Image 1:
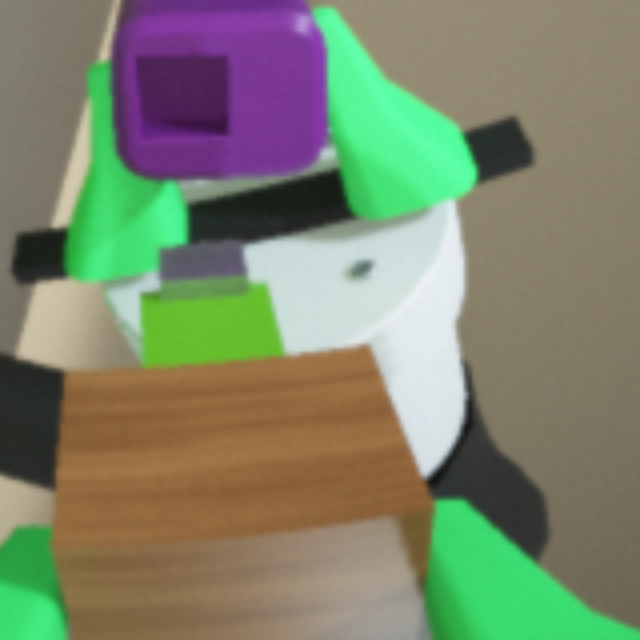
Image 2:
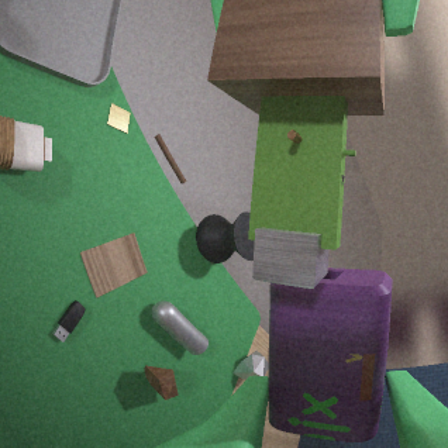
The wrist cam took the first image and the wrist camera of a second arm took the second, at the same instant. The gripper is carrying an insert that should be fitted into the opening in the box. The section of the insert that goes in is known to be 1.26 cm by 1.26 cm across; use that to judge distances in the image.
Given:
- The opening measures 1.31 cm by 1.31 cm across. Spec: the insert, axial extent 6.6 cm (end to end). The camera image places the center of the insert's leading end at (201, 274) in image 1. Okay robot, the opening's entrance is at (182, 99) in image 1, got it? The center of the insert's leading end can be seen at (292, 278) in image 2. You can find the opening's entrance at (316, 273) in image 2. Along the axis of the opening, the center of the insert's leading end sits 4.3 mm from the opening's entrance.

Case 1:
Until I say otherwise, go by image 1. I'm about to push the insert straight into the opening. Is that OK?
No. Tilt the insert's tail end 2.1° left, pivoting on its tip. Move the insert 1 mm left and 28 mm towards the camera. Then push it straight in.
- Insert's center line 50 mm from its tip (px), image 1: (234, 508)
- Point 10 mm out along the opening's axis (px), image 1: (183, 124)
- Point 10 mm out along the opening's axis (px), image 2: (317, 240)
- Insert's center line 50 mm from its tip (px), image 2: (308, 53)
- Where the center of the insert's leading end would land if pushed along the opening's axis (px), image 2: (291, 297)
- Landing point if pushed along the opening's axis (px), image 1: (200, 260)
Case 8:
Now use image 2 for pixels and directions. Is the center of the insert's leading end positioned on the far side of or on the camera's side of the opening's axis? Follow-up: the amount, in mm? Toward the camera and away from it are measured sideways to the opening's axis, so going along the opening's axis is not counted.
Camera's side, 28 mm
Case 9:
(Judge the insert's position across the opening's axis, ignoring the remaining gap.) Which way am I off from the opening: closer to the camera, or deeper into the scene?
Closer to the camera.
